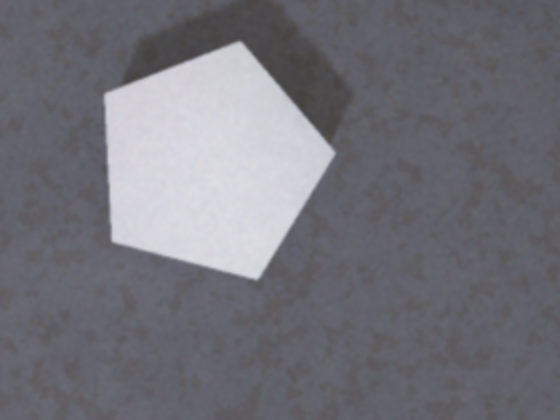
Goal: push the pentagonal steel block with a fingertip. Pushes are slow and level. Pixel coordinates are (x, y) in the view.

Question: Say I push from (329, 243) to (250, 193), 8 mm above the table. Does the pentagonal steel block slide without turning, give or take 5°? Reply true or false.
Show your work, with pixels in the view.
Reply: In the view, it goes mostly left.
The center of mass is at (208, 164).
The push's line passes through the center of mass.
Pushing left, through the center of mass, slides it with almost no turn.
Answer: true
